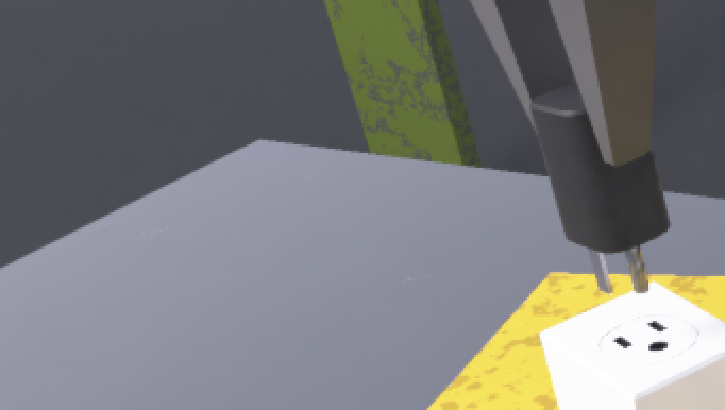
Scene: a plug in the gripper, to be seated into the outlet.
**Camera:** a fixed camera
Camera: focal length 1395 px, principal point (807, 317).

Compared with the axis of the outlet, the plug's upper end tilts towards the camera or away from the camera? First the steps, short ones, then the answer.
If it were straight, the plug would be seen about 63° from end-on
It's seen about 68° from end-on
Its upper end leans 68 - 63 = 5° away from the camera, so its lower end points towards the camera
Answer: away
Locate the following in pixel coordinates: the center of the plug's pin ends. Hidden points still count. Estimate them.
(632, 287)
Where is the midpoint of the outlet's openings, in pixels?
(648, 339)
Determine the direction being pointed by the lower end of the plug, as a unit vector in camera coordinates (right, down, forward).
[0.18, 0.89, 0.42]
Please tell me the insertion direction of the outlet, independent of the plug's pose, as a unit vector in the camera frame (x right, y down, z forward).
[0.13, 0.86, 0.49]
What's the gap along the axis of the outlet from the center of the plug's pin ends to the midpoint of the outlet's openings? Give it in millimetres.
18.6 mm
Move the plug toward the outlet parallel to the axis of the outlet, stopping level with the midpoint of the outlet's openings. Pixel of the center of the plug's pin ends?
(643, 340)
